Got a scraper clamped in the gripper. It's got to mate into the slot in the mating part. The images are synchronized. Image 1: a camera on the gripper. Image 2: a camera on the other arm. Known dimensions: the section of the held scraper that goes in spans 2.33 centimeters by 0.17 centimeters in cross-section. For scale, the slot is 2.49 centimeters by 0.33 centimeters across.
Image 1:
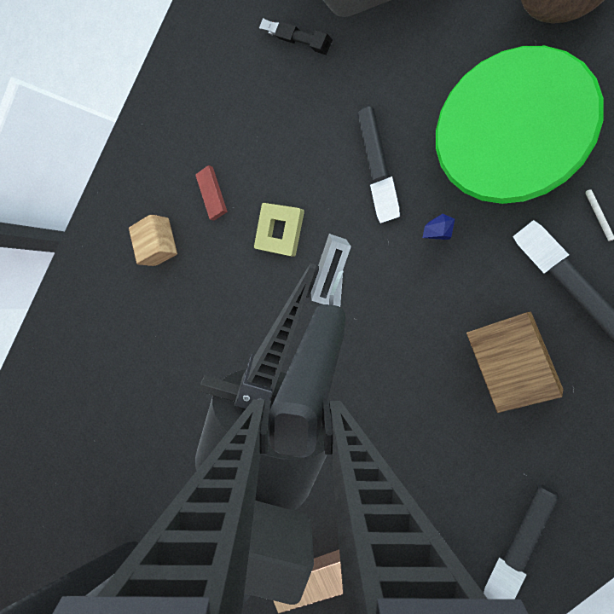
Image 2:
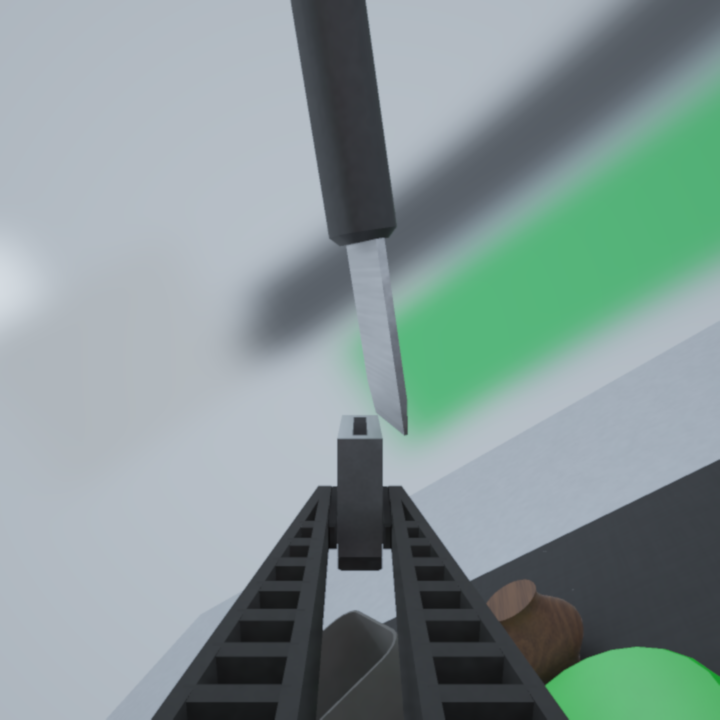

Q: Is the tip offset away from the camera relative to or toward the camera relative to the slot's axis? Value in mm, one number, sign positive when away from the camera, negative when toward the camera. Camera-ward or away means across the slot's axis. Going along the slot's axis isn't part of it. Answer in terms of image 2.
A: -6

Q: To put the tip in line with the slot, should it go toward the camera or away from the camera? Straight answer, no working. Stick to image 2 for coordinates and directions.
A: away

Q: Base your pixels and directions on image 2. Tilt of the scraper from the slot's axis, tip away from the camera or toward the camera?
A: away

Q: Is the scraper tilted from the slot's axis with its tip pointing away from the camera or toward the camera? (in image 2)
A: away

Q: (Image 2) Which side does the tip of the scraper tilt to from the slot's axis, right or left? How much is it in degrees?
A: right, 9 deg

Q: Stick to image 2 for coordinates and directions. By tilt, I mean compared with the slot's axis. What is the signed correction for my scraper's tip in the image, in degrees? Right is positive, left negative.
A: -9°

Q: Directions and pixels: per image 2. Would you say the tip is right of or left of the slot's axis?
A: right

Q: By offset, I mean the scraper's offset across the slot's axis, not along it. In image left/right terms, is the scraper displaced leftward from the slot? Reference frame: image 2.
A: No

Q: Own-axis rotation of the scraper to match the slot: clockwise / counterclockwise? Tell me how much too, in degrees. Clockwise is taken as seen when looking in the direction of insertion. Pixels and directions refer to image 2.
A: clockwise, 15 deg
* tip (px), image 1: (340, 290)
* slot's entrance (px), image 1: (331, 274)
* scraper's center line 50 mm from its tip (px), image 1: (326, 331)
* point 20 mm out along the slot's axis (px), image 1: (333, 283)
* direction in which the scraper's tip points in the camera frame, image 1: [0.18, -0.35, 0.92]
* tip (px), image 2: (390, 422)
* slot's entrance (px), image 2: (360, 425)
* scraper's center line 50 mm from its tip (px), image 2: (356, 195)
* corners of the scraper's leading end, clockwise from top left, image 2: (375, 412), (379, 411), (408, 434), (404, 435)
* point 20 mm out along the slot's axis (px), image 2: (360, 341)
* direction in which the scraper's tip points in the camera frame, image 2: [0.15, 0.97, 0.19]
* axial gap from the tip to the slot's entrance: 2 mm
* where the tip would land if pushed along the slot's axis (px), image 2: (390, 430)
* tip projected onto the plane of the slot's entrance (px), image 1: (340, 289)
